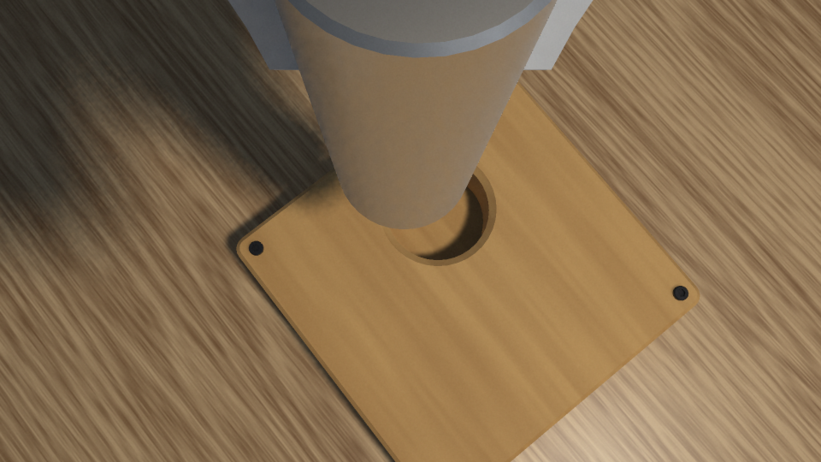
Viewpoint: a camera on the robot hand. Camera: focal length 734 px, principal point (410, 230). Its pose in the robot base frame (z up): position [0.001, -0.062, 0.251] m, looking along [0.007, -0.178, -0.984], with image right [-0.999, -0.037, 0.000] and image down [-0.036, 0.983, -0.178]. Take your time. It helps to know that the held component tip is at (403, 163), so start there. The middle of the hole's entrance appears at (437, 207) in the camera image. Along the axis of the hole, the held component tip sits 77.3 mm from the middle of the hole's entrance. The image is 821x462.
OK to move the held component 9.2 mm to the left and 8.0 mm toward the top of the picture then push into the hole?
No. That move goes the wrong way. Tilt the held component's upper end 2° toward the top of the picture, pivoting on its lower end. Move the held component 9.2 mm to the right and 8.0 mm toward the top of the picture. Then slide it straight in.

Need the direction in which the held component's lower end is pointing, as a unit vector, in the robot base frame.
[0.02, -0.04, -1.00]

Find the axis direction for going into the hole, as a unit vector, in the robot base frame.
[0.00, 0.00, -1.00]

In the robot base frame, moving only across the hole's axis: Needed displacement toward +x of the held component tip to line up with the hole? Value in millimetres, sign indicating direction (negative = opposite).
-8.9

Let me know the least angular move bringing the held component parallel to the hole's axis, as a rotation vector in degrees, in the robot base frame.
[2, 1, 0]
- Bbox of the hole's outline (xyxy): [385, 157, 489, 259]
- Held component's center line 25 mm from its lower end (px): (405, 125)
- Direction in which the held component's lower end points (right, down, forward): [-0.02, 0.14, 0.99]
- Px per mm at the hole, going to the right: 3.4
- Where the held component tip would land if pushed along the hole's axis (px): (406, 234)
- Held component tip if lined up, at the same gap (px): (452, 121)
